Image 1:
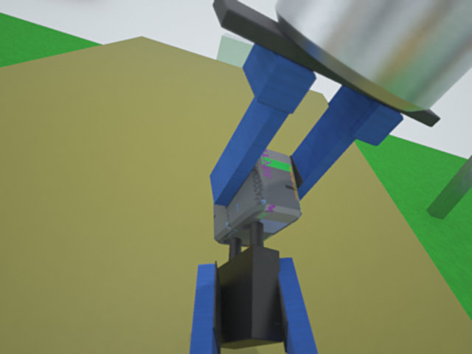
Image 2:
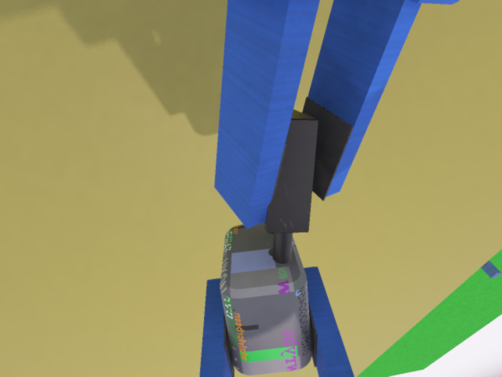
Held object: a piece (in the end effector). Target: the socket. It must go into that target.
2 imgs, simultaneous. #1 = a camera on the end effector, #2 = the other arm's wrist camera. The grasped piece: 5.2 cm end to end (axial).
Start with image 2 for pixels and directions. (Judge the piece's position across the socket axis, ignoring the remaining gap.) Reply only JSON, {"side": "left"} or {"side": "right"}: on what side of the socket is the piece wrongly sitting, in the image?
{"side": "right"}
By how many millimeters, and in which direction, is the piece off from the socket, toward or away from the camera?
9 mm toward the camera
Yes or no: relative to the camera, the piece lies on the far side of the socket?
No
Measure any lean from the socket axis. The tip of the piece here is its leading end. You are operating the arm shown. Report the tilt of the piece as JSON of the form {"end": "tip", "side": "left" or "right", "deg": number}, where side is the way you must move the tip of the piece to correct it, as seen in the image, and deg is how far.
{"end": "tip", "side": "right", "deg": 7}
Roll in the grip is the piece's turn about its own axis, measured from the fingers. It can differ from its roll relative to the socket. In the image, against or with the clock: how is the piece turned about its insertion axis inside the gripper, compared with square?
with the clock
